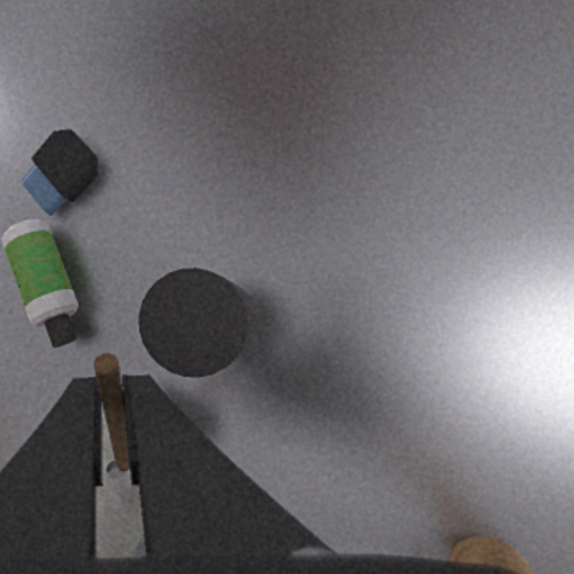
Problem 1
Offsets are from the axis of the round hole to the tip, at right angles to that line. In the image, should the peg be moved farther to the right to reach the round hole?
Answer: No

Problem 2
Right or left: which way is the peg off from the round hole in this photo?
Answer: It's off to the right.

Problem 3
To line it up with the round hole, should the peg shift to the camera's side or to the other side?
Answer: the other side

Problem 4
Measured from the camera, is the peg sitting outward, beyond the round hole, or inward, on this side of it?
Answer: Inward

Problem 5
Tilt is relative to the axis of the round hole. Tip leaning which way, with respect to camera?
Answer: Away from the camera.

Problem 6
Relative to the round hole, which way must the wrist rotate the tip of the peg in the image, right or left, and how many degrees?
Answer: Left, 2 degrees
